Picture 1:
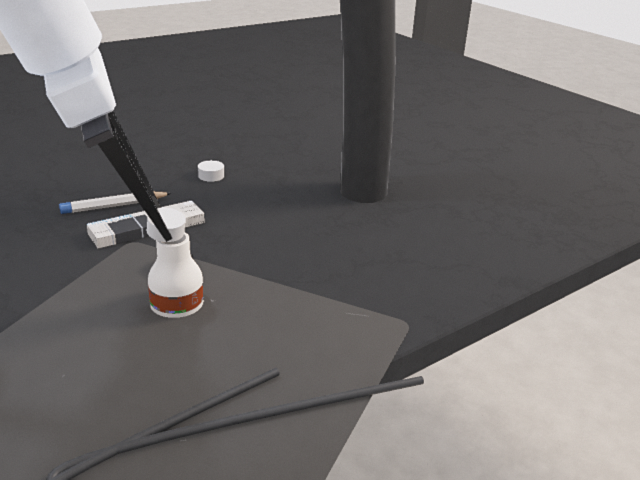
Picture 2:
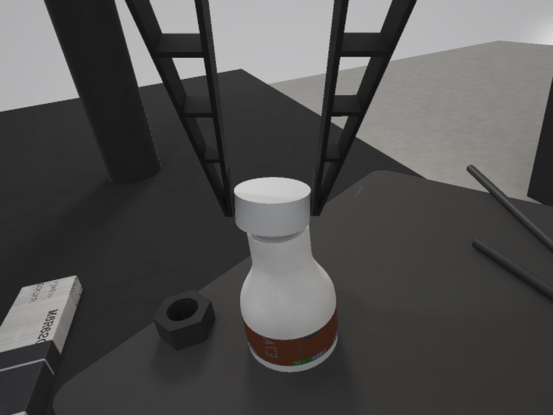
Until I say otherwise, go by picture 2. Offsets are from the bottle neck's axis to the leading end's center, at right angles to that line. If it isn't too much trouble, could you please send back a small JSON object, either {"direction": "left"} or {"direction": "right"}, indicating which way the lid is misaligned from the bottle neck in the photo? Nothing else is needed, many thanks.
{"direction": "left"}
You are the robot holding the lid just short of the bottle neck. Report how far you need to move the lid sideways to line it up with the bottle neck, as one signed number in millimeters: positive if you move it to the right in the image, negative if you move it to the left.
+1.6 mm
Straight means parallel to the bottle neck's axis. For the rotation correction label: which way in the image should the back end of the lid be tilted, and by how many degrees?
Left, 7°
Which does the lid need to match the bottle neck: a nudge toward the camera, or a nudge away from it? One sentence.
It needs a nudge away from the camera.
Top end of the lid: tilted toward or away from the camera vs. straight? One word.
away
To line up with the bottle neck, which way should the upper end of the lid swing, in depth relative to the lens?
Toward the lens
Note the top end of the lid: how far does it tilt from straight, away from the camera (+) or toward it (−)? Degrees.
6°
